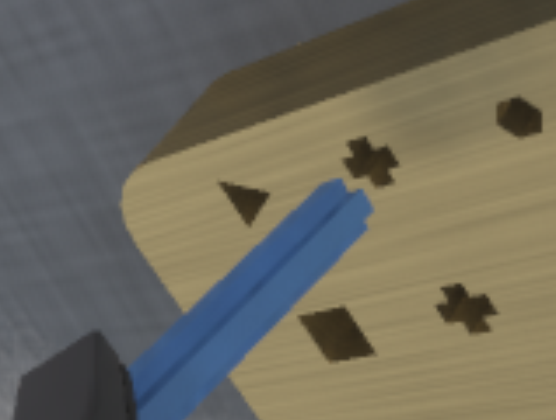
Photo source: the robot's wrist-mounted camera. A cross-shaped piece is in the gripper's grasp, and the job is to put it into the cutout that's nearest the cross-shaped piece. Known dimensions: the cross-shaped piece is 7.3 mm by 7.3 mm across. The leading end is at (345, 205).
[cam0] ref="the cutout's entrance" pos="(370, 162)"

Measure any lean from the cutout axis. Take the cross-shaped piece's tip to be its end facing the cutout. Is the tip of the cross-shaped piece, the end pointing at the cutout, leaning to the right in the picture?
Yes

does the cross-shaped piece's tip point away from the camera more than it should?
yes

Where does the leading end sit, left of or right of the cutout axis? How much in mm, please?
Right, 1 mm

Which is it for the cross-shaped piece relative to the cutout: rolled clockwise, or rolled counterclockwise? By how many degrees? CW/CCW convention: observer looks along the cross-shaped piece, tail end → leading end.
Counterclockwise, 0.2 deg

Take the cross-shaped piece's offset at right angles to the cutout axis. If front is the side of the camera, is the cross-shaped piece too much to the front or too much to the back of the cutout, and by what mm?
Too much to the front, 1 mm.

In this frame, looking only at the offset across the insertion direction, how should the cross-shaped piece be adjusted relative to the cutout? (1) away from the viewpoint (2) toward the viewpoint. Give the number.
1

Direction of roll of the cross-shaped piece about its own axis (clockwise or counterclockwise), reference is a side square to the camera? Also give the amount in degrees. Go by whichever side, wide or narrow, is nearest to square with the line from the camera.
Clockwise, 22.5 deg

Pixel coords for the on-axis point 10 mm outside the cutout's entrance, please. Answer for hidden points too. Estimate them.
(337, 208)

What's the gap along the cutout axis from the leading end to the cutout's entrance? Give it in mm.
10 mm

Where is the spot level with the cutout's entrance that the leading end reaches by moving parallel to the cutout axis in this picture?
(377, 160)

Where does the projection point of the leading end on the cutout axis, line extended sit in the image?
(338, 207)
